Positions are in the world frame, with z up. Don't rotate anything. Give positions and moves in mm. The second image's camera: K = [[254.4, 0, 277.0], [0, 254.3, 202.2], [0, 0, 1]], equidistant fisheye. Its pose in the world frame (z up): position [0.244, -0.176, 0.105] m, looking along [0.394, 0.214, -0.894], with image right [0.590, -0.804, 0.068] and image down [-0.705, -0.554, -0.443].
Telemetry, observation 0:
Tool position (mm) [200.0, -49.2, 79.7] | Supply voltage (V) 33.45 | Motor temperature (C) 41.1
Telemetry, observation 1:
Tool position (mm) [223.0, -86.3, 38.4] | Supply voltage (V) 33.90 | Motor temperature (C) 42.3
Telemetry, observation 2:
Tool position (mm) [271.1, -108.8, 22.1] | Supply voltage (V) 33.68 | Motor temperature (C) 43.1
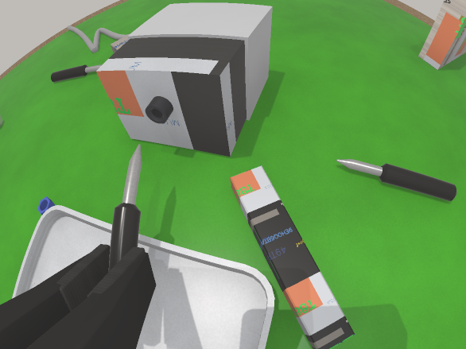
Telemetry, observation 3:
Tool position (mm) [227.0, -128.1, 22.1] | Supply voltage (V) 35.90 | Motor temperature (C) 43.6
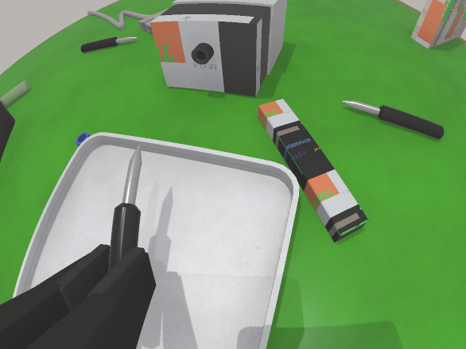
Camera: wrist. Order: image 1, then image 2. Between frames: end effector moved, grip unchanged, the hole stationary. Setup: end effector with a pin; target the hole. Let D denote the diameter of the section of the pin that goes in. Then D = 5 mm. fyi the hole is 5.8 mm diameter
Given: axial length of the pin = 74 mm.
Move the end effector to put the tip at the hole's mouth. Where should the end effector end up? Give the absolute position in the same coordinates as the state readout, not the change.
[286.4, -99.0, 20.2]
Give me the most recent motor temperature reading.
43.6 C
